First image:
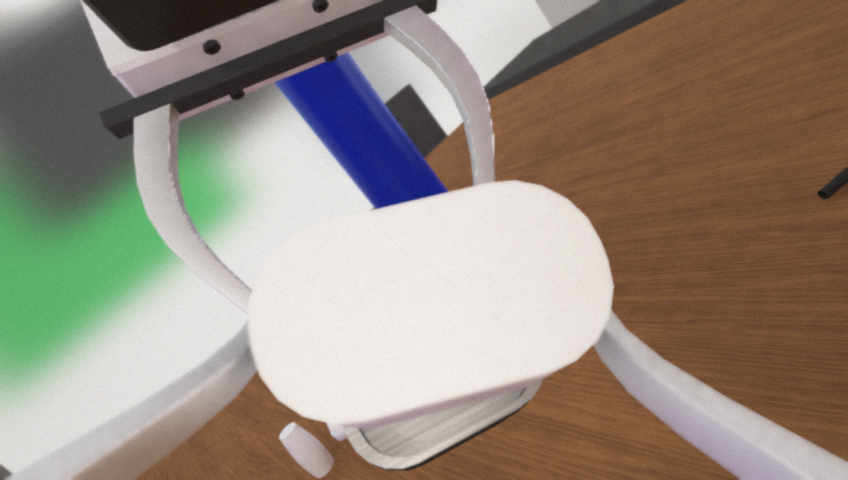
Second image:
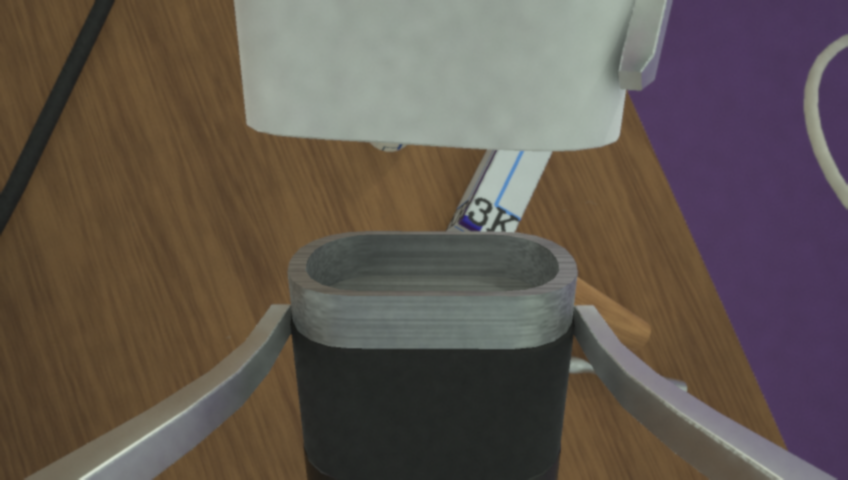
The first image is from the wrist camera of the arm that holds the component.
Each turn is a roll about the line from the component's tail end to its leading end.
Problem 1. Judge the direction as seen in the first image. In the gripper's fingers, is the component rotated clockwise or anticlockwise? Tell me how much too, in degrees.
anticlockwise, 14°
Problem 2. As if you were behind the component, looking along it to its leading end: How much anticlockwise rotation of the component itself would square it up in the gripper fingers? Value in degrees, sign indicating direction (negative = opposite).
-14
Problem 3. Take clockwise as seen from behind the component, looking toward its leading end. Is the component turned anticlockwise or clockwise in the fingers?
anticlockwise
